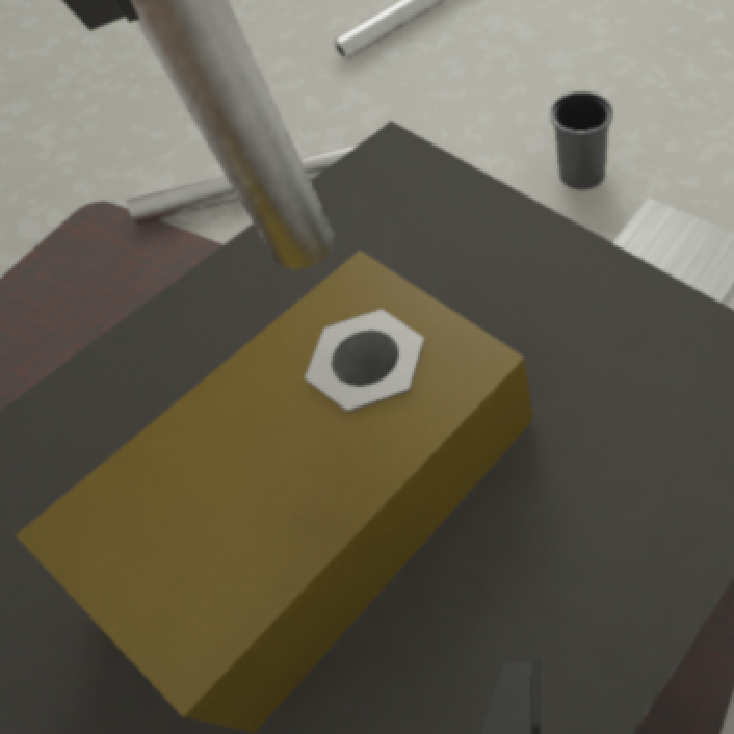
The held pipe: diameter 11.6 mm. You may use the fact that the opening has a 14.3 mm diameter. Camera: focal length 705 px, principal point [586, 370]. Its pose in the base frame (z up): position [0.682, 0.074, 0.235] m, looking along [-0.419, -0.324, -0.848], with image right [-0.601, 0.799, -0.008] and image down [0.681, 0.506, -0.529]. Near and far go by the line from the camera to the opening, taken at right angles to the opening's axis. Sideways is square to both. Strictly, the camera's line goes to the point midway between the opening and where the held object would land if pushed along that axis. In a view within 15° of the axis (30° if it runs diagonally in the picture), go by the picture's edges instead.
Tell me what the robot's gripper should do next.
Move the held pipe 8 mm to the near side. Then push it straight in.
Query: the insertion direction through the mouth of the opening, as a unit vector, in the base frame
[0.00, 0.00, -1.00]
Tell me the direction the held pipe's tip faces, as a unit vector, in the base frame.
[0.00, 0.00, -1.00]
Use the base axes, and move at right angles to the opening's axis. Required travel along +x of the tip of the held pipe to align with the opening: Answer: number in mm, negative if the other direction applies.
3
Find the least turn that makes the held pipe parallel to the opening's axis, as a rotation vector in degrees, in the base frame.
[0, 0, 0]
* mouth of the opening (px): [365, 357]
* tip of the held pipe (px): [303, 244]
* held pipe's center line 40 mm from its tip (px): [200, 43]
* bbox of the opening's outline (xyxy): [331, 329, 399, 386]
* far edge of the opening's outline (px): [353, 333]
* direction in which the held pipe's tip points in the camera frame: [0.01, 0.53, 0.85]
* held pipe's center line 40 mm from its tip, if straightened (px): [200, 43]
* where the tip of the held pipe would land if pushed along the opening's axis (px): [347, 330]
